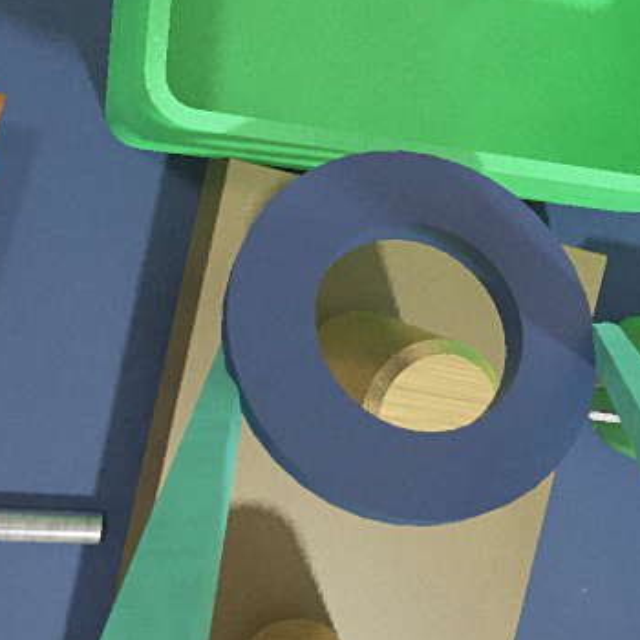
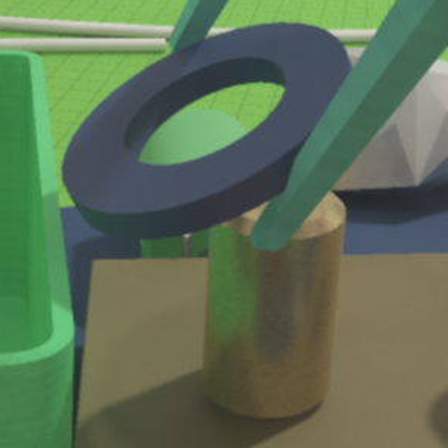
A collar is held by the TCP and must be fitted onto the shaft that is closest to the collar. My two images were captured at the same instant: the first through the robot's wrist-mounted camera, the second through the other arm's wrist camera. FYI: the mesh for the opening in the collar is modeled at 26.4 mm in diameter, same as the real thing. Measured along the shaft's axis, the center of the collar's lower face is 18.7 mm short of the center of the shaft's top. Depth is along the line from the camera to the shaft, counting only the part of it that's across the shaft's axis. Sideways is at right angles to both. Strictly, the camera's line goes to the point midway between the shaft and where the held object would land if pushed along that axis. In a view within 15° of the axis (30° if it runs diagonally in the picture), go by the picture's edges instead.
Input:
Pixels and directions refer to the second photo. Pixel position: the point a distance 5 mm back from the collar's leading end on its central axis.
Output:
(205,108)
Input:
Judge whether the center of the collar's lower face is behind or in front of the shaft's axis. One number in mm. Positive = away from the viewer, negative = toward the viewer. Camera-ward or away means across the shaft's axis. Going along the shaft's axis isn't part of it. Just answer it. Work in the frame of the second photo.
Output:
-18.0
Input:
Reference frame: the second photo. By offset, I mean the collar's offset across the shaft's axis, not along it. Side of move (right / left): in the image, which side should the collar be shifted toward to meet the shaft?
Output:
Right
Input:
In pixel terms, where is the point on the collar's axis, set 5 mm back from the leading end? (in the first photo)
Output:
(421,323)
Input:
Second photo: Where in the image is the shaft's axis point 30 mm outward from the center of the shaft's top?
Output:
(290,35)
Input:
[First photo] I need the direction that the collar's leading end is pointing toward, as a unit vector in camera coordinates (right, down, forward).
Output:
[-0.28, 0.33, 0.90]
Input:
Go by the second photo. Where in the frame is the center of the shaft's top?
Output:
(279,197)
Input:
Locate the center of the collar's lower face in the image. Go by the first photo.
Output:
(408,336)
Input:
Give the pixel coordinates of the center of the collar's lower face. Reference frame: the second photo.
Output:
(217,134)
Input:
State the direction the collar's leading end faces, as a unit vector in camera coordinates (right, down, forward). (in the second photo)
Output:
[0.32, 0.84, 0.45]
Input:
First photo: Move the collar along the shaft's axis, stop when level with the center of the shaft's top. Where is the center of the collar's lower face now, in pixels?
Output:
(357,316)
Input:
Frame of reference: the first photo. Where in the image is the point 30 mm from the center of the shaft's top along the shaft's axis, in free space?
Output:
(544,477)
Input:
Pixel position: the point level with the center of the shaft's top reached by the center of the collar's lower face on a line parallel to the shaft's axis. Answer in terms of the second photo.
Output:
(211,244)
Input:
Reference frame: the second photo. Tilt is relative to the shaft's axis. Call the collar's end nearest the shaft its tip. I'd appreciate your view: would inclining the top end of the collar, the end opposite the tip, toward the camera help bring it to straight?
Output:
No
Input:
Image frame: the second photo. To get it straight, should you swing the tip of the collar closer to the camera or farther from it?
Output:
closer
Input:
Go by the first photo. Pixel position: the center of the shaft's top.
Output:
(439,418)
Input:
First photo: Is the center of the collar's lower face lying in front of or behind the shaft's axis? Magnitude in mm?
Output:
19.3 mm in front
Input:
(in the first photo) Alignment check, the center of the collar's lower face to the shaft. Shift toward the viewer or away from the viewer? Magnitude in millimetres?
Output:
19.3 mm away
